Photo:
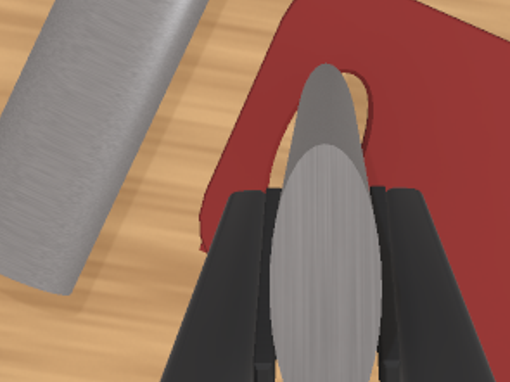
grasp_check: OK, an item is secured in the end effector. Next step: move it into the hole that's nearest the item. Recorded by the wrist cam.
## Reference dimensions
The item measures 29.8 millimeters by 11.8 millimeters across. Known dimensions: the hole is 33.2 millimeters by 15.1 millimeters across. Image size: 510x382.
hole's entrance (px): (318, 153)
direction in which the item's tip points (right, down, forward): [-0.03, 0.06, 1.00]
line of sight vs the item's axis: 8 degrees
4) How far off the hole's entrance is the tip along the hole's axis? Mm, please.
Unclear from nearly end-on: roughly 0 to 10 mm. A side view would help.
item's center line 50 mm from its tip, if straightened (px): (327, 217)
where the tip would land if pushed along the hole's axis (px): (326, 136)
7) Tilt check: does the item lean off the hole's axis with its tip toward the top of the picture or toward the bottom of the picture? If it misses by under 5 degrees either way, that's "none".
none
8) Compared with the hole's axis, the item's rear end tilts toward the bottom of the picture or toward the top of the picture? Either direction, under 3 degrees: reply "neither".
up
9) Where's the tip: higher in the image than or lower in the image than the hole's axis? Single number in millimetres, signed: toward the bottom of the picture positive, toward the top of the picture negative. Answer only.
-3.4
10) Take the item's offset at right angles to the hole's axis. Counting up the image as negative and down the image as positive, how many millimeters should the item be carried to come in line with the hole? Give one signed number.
+3.4 mm
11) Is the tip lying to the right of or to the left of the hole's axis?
right
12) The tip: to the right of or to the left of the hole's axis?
right
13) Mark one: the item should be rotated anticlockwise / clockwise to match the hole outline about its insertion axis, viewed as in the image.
clockwise
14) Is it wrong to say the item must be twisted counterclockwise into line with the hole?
Yes
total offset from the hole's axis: 3.8 mm
